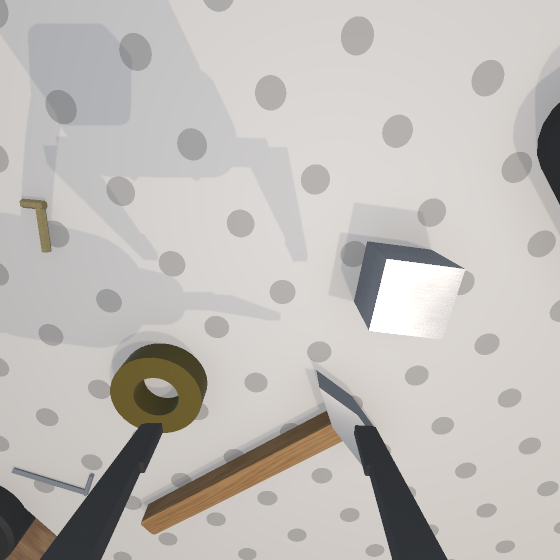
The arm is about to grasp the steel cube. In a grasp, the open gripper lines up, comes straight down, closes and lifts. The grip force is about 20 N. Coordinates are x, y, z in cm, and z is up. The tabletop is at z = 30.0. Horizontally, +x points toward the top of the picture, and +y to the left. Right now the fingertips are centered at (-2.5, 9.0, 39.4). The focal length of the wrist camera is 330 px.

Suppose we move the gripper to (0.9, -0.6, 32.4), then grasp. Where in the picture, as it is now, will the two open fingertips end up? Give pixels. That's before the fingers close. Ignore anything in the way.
(352, 297) and (492, 298)

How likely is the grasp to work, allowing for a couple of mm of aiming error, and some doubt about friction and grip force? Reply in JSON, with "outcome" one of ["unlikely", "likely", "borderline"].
{"outcome": "likely"}

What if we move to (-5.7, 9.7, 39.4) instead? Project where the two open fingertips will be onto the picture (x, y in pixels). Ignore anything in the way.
(155, 481) and (333, 483)

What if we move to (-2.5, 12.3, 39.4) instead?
(89, 426) and (280, 428)
